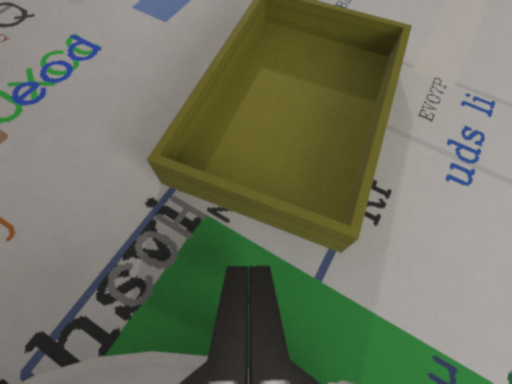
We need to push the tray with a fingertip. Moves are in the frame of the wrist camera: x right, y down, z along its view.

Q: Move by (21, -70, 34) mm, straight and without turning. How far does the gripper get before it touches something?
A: About 22 mm
